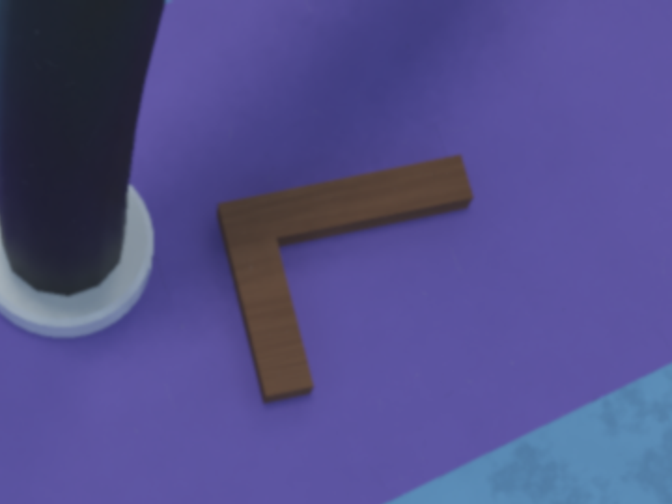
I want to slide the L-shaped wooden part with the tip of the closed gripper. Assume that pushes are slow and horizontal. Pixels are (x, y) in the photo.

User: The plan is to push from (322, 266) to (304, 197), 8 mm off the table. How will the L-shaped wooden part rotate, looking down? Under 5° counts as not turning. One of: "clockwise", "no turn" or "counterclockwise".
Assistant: no turn

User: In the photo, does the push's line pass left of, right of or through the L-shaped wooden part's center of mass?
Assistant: Through it

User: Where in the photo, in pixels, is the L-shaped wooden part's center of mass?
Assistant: (315, 249)

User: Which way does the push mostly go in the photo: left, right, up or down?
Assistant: up
